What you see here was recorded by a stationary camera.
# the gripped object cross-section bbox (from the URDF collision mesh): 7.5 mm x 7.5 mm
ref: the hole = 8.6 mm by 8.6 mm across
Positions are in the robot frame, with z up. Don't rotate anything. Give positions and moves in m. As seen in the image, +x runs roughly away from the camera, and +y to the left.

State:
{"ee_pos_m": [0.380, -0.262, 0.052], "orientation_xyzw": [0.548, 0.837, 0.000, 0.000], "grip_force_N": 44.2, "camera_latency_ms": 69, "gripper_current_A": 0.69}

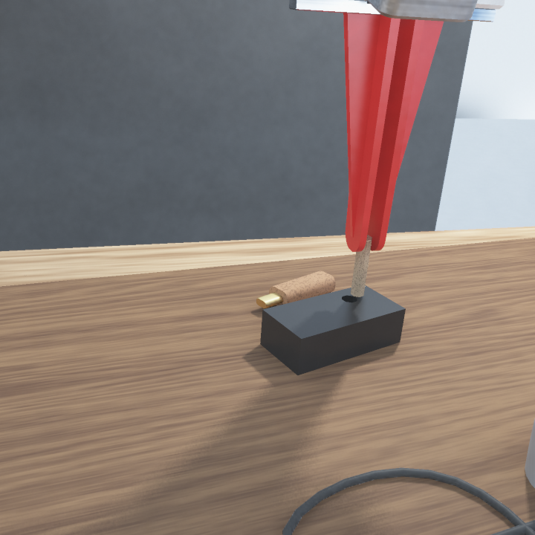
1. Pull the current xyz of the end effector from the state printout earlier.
[0.380, -0.262, 0.052]
